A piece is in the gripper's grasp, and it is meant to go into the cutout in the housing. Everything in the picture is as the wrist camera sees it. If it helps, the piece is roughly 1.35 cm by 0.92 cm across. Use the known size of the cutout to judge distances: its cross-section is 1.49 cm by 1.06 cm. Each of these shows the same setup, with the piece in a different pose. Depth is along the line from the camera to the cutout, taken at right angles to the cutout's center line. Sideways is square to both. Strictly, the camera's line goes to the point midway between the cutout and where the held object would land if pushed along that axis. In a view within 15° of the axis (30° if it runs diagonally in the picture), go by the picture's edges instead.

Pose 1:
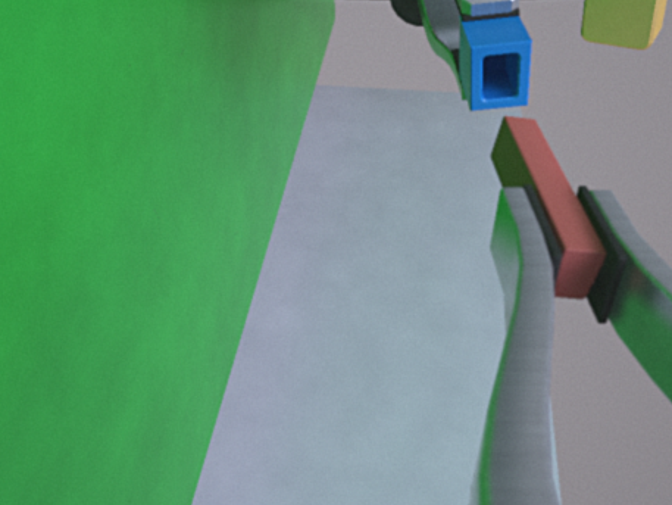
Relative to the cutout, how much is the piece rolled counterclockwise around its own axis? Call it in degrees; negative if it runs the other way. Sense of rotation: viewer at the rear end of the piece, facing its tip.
-15
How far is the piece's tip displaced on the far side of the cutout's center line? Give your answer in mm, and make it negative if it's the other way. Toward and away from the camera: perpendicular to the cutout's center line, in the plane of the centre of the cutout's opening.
3.3
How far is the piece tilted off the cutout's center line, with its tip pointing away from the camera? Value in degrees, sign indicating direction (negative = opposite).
1
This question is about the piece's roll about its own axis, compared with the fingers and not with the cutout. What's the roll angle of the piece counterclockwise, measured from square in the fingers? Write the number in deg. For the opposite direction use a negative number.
-7

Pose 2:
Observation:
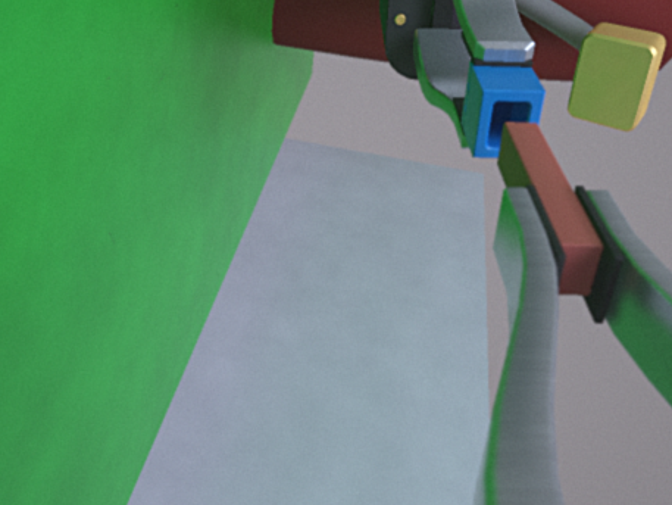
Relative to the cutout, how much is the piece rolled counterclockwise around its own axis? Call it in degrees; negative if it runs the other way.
0
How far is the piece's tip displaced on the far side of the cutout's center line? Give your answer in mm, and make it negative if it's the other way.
0.0
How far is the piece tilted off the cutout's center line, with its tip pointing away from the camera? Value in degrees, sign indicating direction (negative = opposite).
0
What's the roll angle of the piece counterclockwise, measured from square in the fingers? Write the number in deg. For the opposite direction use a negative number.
0

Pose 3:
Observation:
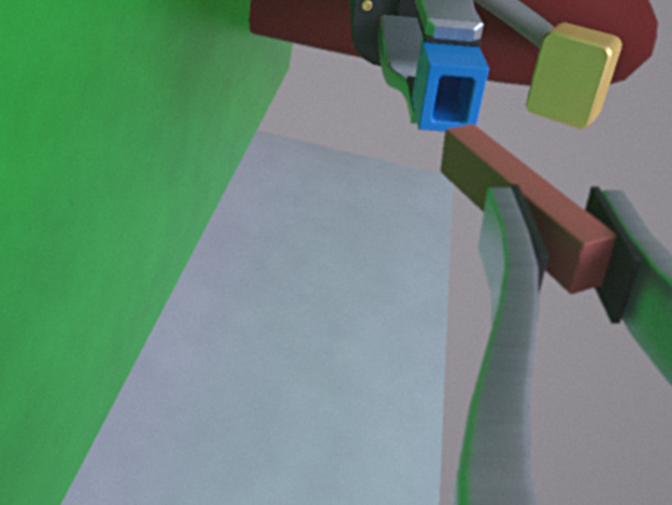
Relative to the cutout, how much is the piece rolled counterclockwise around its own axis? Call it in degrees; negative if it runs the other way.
4
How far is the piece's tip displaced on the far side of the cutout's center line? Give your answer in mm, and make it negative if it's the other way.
1.3
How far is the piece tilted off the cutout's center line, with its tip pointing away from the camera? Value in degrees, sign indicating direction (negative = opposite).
-9
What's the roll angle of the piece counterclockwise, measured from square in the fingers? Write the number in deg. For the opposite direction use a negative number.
0

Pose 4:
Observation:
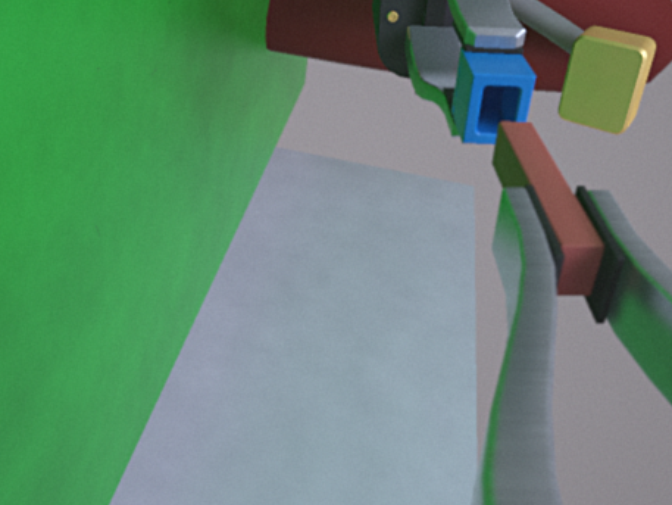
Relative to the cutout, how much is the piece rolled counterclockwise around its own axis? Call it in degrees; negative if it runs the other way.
1
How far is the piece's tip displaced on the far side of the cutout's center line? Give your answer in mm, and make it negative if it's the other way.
4.1
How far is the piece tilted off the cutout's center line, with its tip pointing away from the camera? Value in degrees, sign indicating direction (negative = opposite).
-3
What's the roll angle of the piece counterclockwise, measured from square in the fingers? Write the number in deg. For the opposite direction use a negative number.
0

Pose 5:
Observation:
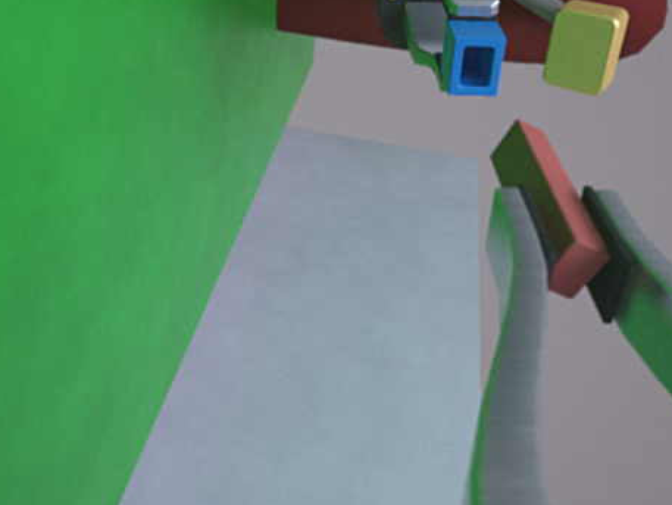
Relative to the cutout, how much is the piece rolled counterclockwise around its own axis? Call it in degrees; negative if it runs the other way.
-25
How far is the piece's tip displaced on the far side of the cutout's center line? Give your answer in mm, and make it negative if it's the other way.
-2.3
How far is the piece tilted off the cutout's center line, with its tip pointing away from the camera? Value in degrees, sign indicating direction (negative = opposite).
0
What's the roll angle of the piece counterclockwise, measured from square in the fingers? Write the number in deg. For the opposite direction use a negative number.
-25

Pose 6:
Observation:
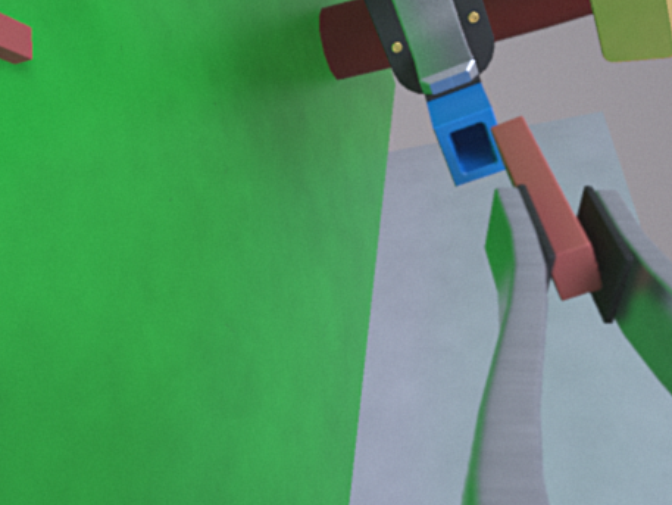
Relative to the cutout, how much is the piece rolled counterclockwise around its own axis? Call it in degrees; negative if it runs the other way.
2
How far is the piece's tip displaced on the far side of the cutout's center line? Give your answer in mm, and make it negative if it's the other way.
-5.0
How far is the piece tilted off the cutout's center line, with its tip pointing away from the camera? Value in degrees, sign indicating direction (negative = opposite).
-2
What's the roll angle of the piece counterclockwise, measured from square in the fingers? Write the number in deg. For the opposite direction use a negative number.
26

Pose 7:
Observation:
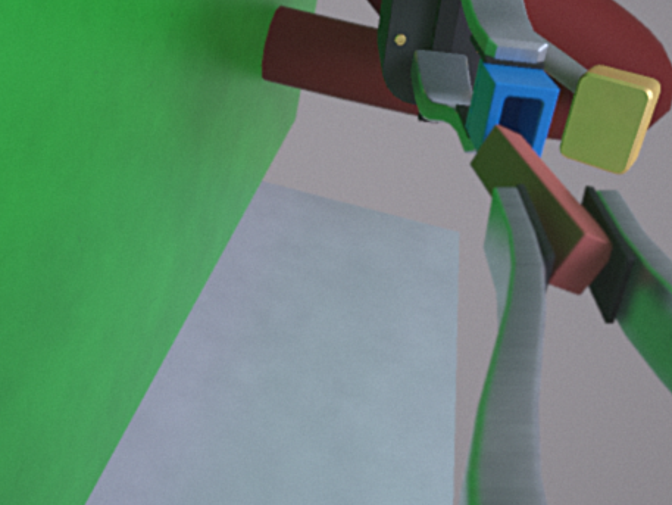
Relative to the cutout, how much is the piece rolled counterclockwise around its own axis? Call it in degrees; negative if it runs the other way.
-21
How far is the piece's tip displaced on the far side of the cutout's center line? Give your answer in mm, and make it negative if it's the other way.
1.9
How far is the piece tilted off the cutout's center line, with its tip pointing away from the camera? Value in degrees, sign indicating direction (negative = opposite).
-6
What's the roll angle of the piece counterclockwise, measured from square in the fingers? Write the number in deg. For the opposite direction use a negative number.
-26

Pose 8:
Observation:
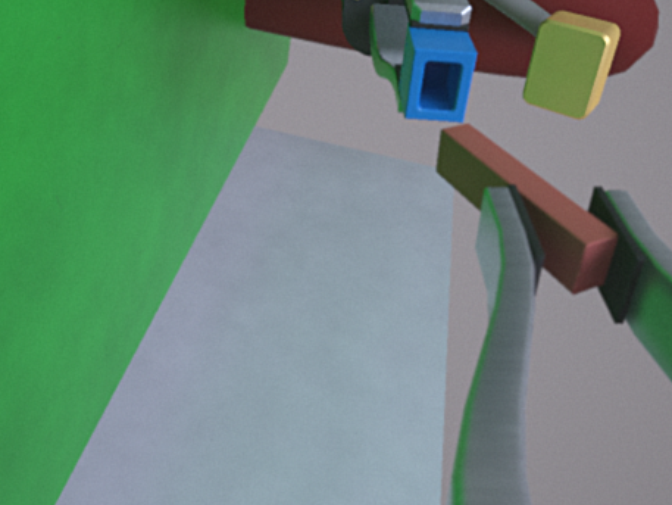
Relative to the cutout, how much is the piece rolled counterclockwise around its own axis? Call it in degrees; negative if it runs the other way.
3
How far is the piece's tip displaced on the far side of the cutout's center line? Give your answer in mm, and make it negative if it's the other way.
8.6
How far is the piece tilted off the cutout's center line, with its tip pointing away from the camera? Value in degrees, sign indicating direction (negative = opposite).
-10
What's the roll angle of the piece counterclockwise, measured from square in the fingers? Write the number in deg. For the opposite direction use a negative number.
0
